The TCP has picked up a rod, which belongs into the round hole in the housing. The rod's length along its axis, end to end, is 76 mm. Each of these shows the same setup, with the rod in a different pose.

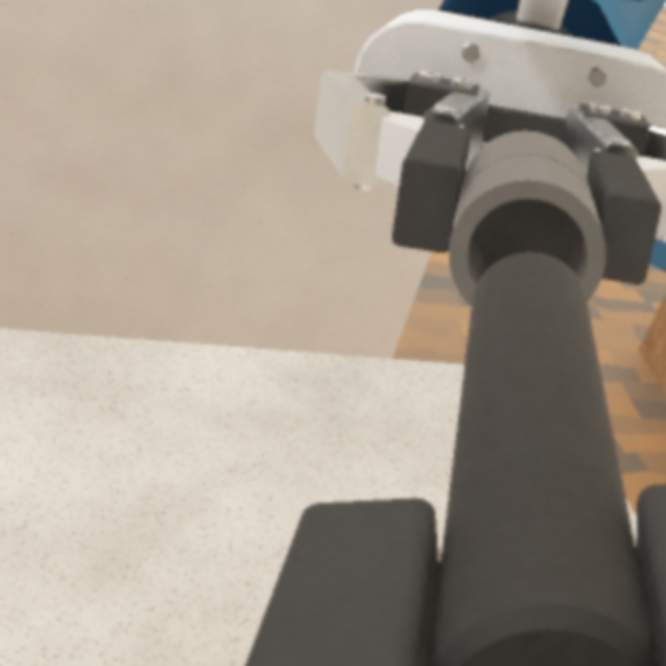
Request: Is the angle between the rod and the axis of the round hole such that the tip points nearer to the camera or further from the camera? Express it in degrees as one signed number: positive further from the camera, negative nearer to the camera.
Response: 0
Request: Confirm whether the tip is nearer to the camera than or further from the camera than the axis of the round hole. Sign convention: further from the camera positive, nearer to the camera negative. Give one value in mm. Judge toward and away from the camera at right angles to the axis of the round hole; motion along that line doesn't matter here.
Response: 0.0
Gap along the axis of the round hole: 21.7 mm

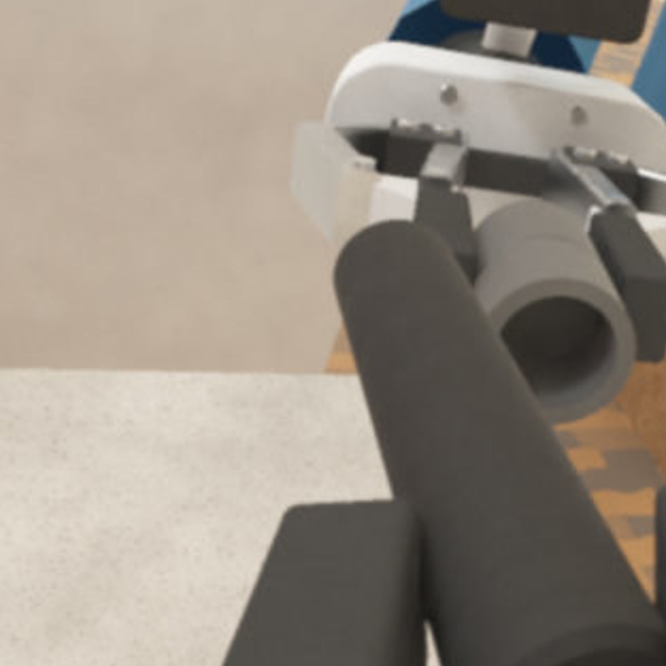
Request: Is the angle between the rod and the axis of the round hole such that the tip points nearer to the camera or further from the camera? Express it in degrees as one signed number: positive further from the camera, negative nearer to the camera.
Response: -5
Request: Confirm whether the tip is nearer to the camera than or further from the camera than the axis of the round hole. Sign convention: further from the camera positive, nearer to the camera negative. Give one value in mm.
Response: -21.7
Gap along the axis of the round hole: 11.7 mm

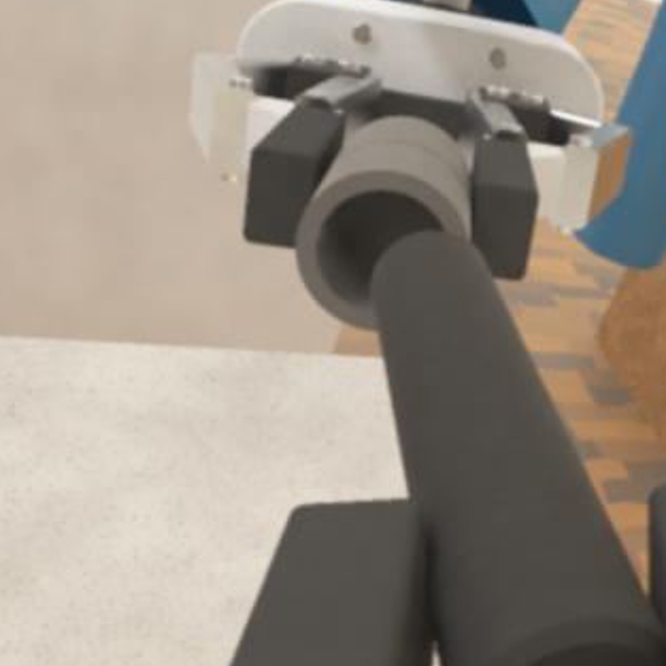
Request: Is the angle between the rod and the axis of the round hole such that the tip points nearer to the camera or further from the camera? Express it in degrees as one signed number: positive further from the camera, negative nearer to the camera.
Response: -1
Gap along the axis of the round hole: 12.7 mm

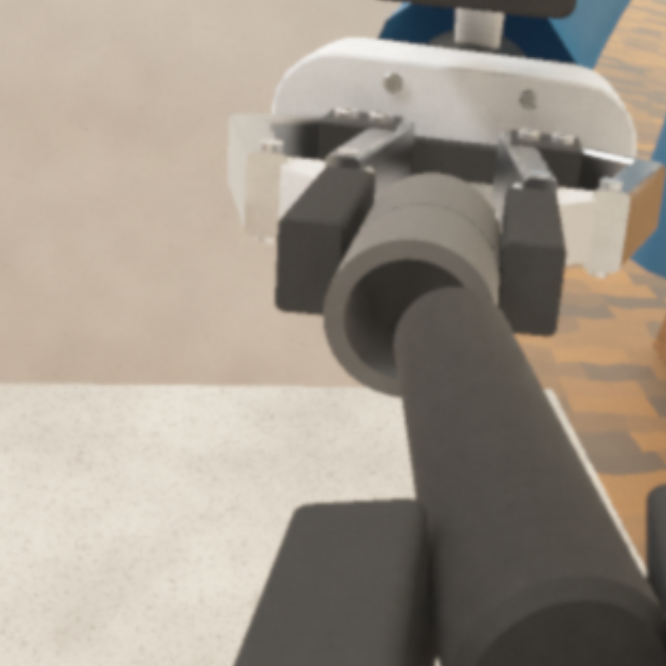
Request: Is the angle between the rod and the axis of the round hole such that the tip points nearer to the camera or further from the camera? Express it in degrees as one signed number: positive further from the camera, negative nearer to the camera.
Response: 7
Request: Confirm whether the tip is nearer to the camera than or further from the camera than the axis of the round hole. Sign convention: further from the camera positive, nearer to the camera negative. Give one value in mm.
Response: -1.9
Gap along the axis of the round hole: 8.3 mm

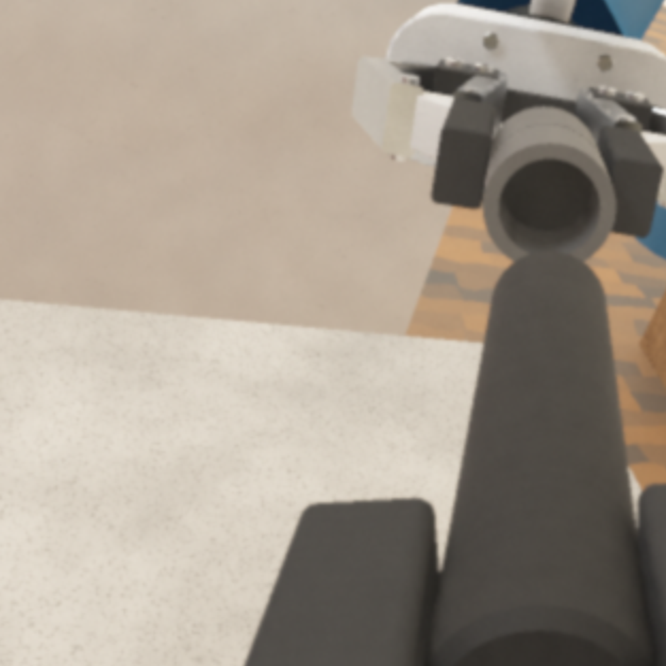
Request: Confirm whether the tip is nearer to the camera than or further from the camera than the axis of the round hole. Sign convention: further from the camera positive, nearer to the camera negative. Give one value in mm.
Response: -0.2
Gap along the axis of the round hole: 50.5 mm

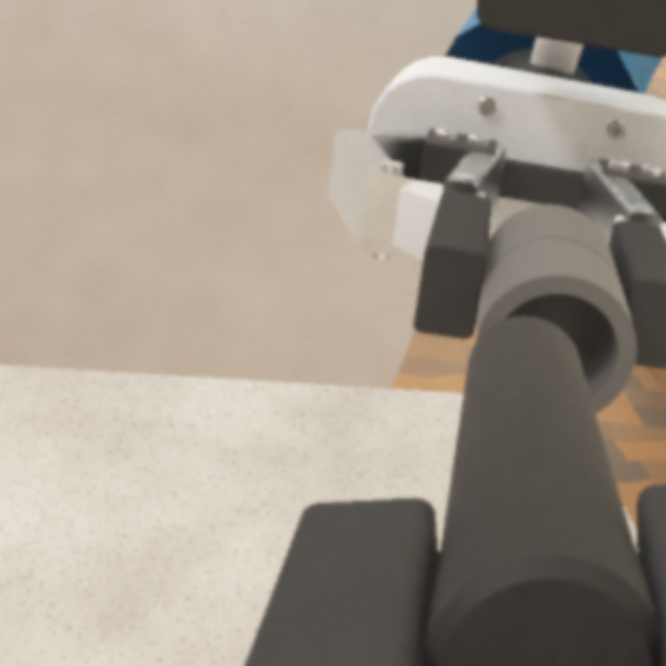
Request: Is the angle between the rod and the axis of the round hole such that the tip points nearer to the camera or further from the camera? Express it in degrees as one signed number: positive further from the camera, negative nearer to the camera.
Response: 9
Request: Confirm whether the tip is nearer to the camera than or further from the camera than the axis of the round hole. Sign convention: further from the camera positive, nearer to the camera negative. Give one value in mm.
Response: -3.1
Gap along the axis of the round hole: 12.6 mm

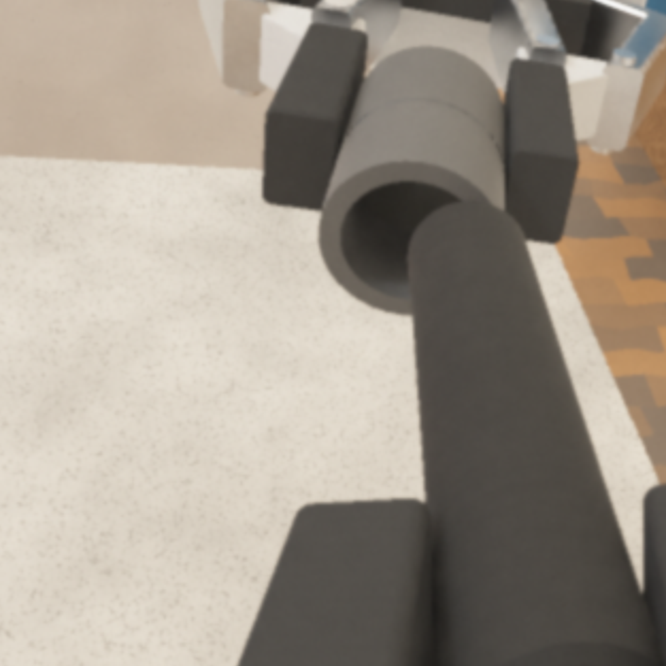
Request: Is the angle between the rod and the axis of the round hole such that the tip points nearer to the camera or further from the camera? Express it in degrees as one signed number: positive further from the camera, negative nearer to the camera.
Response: 8
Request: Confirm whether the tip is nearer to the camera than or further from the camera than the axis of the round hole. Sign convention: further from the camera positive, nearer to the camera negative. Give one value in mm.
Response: -1.5
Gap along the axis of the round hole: 3.3 mm

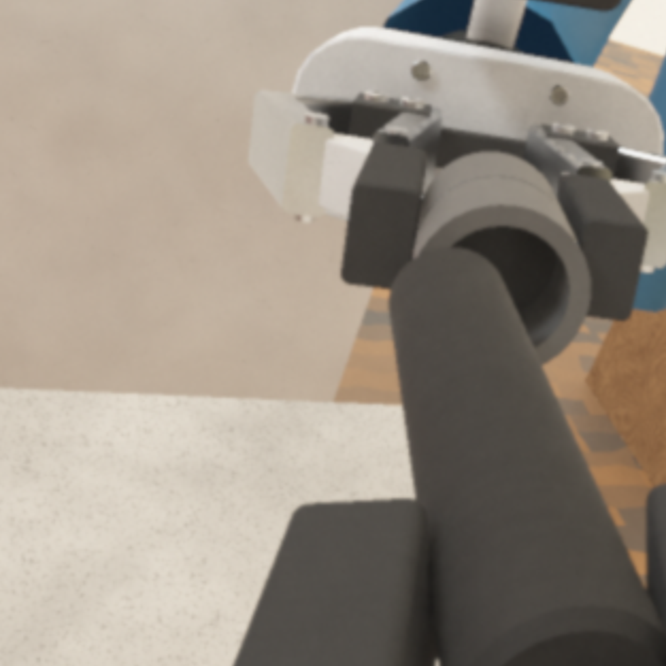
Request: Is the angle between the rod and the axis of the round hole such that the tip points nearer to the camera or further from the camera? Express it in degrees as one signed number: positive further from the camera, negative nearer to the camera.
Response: -3
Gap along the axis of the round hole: 1.3 mm
